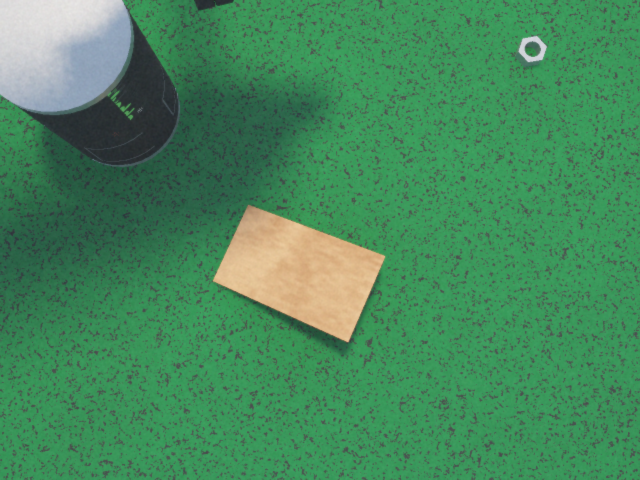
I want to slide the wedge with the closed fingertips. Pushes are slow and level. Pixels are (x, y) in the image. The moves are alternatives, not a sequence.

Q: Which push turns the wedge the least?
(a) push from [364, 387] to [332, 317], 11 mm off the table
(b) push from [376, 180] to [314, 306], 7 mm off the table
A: (a)
